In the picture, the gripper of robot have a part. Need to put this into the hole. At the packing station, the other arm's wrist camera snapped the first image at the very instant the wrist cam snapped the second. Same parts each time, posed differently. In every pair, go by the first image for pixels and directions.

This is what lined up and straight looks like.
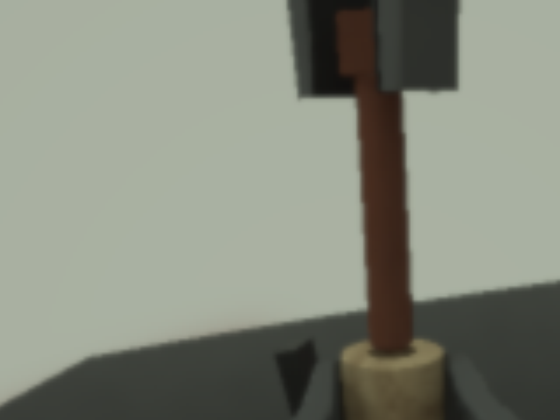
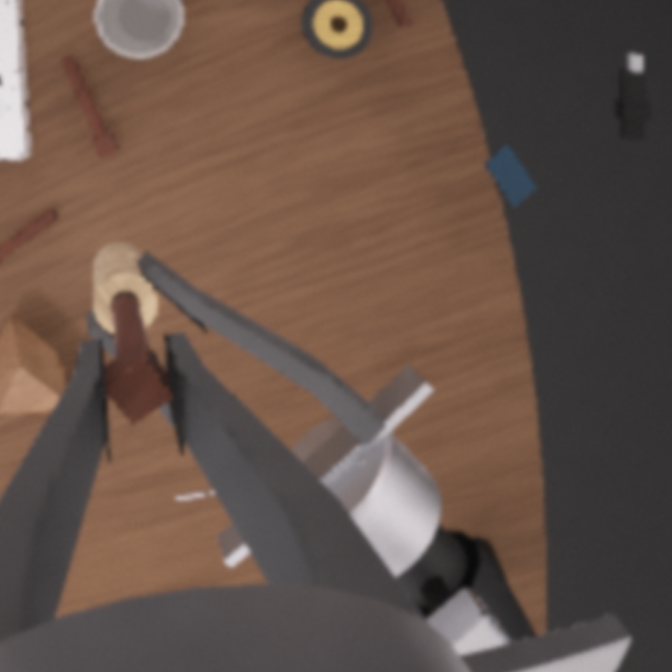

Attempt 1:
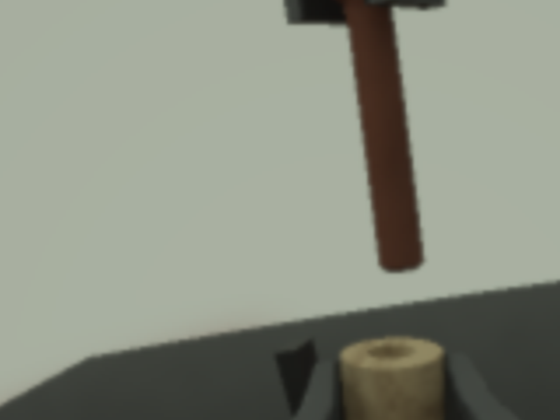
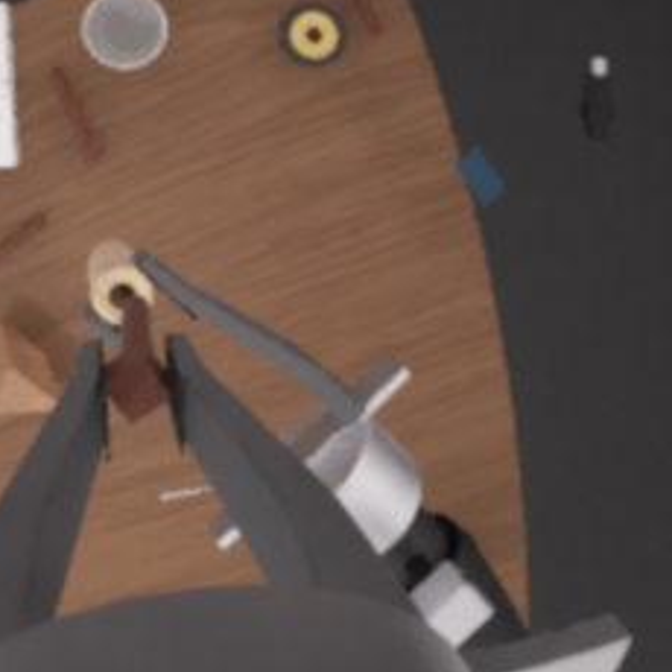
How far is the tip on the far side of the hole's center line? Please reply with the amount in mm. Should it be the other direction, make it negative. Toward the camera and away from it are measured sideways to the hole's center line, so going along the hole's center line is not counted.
-1.2
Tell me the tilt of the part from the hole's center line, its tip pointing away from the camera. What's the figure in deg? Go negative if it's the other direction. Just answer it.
-3
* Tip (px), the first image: [402, 270]
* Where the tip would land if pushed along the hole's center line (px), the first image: [405, 352]

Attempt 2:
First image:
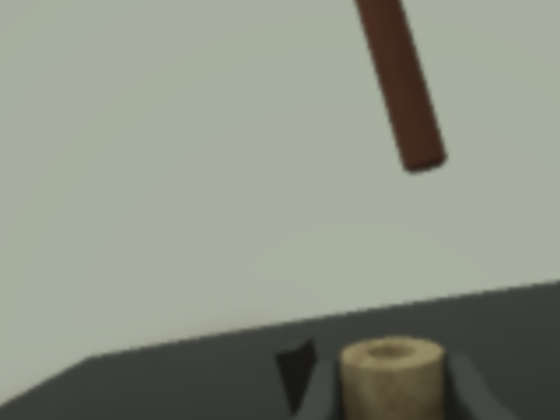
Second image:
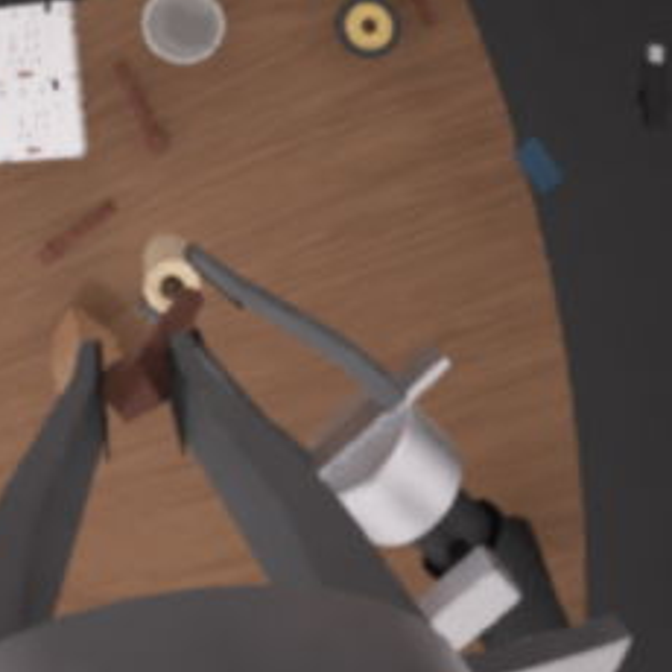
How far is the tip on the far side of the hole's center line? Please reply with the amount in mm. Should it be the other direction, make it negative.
+1.7
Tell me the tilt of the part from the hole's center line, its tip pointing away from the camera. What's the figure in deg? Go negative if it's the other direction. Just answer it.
-10
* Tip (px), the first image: [427, 169]
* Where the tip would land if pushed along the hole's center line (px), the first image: [433, 347]
